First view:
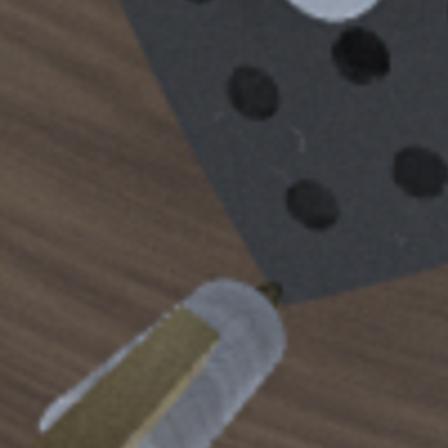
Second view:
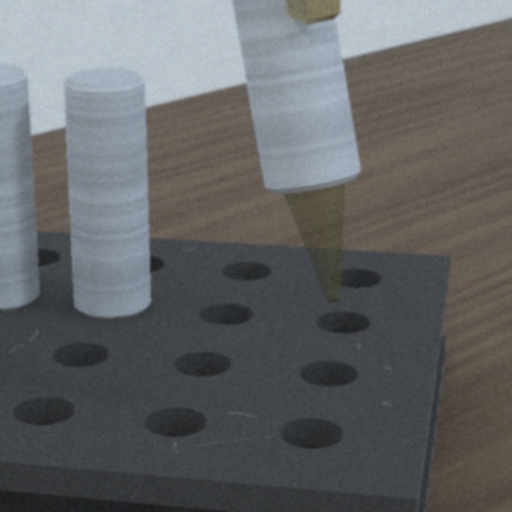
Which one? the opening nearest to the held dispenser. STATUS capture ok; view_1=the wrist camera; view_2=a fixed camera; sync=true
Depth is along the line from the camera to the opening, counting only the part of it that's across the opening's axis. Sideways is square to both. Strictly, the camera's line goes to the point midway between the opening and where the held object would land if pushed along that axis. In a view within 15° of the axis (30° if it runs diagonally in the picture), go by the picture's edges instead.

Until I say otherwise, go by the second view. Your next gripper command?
Tilt the held dispenser's tail end 11° right and 10° towards the camera, pivoting on its tip. Move the held dispenser 3.3 mm left. Then slide it straight in.
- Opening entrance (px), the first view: [311, 205]
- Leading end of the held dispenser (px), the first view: [276, 287]
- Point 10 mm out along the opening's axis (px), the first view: [294, 231]
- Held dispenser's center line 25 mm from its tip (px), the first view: [225, 338]
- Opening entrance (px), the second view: [311, 433]
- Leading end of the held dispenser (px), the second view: [333, 300]
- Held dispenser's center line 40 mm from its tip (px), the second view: [292, 58]
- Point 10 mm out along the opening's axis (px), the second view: [312, 380]
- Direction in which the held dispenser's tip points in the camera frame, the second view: [0.18, 0.97, 0.17]
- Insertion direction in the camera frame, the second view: [0.01, 0.93, 0.36]
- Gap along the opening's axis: 24.5 mm
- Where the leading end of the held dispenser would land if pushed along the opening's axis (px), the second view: [330, 434]
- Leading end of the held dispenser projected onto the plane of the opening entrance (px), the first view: [321, 219]
